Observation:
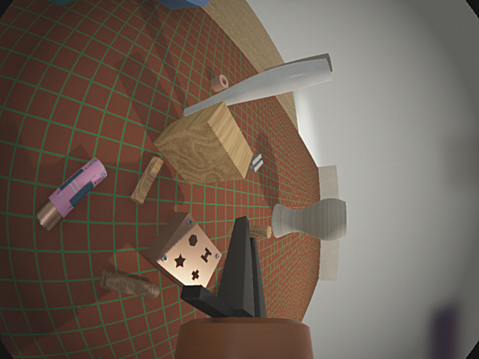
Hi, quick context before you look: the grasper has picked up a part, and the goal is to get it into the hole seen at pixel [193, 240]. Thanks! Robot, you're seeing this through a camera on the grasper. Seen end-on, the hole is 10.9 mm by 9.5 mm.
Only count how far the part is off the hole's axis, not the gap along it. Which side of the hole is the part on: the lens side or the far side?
the far side
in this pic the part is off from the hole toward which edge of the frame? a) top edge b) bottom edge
a
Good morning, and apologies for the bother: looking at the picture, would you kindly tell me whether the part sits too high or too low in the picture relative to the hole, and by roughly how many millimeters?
Too high, by 13 mm
